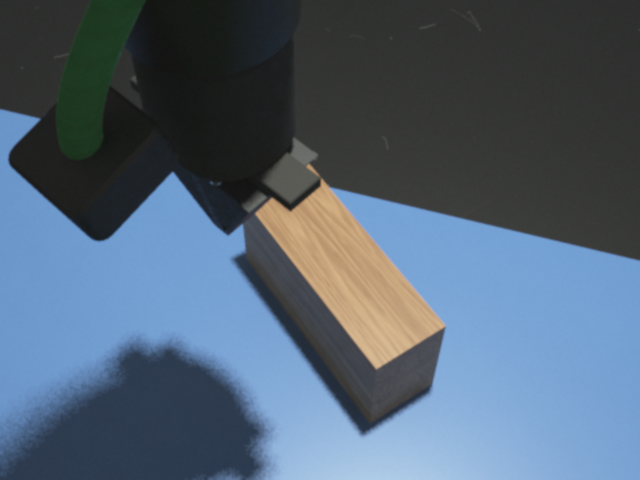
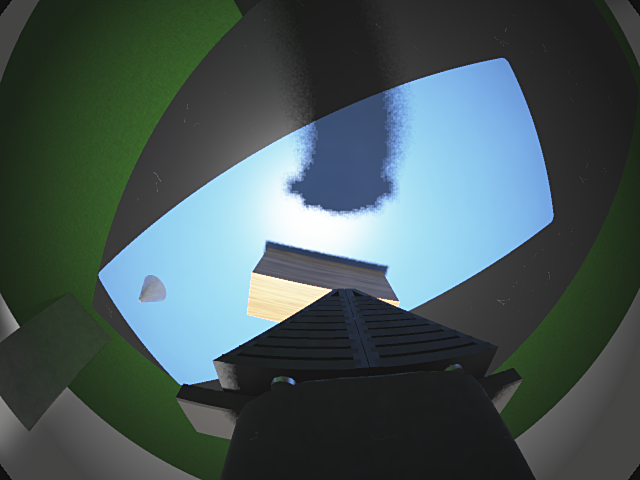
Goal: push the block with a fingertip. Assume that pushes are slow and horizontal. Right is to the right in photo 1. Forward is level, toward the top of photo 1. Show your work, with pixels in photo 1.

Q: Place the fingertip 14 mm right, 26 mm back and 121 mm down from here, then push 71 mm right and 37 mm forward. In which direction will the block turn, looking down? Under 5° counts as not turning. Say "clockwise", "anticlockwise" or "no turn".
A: Center of mass: [336, 289]
Path: [272, 391] to [403, 329]
Looking along the push, its line passes 41 mm right of the center of mass.
Pushing on the right turns it counterclockwise.
Answer: anticlockwise
